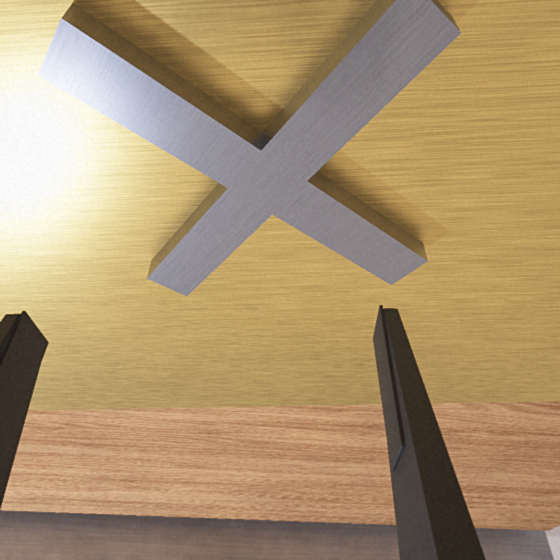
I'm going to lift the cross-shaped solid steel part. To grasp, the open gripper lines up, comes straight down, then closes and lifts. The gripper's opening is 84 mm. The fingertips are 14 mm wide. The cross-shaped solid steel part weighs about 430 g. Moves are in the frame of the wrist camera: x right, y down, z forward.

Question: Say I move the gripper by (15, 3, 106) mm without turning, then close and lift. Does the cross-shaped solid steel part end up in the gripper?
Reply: No
